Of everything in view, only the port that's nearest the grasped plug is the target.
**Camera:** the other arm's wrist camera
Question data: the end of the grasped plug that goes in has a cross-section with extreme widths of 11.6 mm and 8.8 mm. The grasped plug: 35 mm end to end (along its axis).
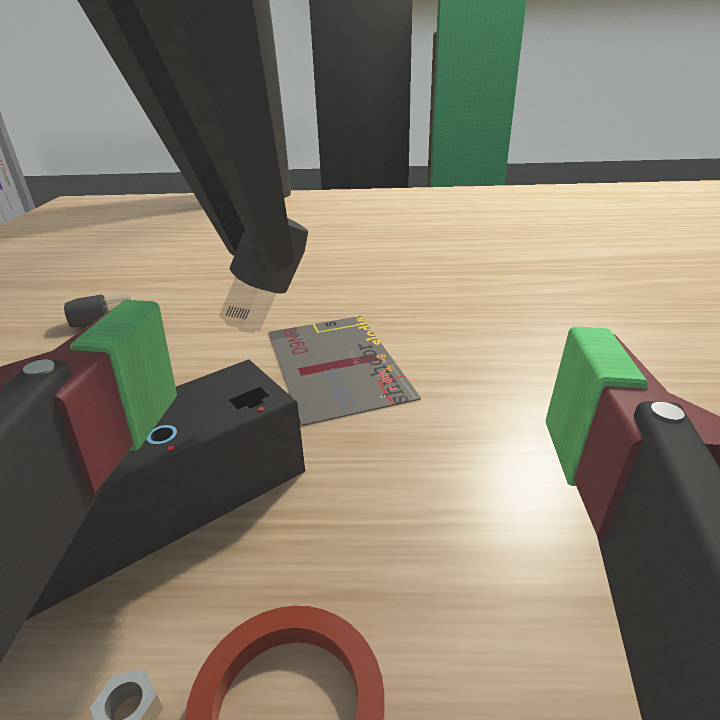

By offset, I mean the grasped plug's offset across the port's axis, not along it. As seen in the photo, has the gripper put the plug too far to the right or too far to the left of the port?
It has put it too far to the right.
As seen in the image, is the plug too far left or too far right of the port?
Too far right
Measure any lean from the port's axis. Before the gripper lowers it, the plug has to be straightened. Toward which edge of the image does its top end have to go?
Left
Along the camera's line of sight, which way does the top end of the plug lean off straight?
Away from the camera
